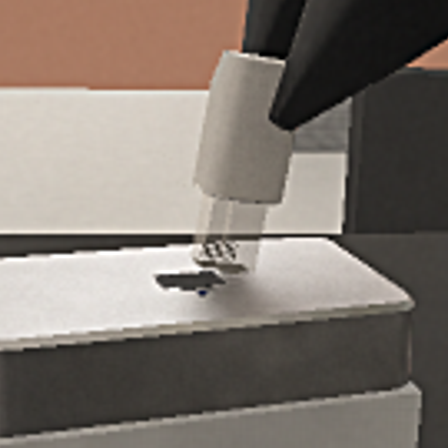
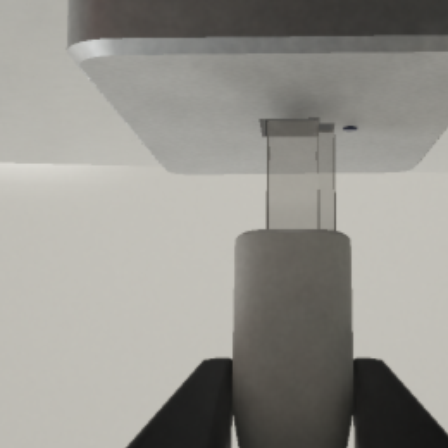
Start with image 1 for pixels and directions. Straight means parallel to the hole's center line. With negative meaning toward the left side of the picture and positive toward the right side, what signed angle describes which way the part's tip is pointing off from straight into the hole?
-9°
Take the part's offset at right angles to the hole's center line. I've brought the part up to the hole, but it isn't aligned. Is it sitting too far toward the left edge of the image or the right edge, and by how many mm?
The right edge, 6.7 mm
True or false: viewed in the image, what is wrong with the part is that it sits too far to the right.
True
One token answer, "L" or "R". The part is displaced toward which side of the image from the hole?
R
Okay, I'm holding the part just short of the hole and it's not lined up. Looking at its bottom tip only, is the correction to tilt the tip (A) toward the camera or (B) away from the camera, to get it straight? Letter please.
B
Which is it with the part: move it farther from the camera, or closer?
Move it closer to the camera, 1.8 mm.
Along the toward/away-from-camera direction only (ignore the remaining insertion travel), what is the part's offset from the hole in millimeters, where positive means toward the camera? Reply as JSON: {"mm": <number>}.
{"mm": -1.8}
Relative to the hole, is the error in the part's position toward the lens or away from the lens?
Away from the lens
